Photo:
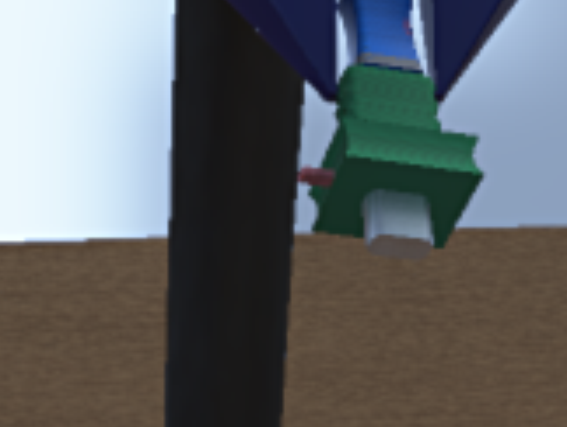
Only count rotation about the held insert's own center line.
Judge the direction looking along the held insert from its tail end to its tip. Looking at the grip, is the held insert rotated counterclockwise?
yes
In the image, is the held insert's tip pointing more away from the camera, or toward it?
toward
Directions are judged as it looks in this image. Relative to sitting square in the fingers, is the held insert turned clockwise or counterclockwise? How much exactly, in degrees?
10 degrees clockwise
